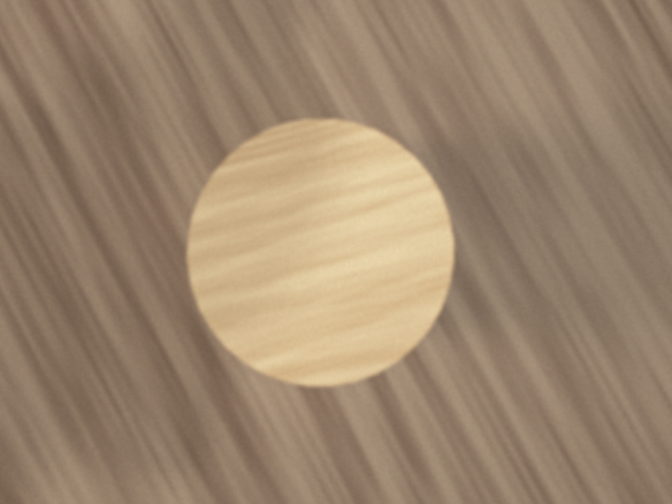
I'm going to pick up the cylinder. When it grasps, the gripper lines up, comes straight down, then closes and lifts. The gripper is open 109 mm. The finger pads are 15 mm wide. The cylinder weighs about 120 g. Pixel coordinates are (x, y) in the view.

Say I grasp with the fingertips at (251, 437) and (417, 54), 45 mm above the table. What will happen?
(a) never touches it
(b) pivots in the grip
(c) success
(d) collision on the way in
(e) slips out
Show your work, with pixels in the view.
Way in: clear.
The fingers overlap it by 28 mm from their tips.
Width at the pads: 59 mm
Once gripped, the pads press on it head-on.
Weight: about 120 g
Center of mass: (333, 244), 1 mm horizontally from the middle of where it's gripped
The pads can hold that.
Answer: c
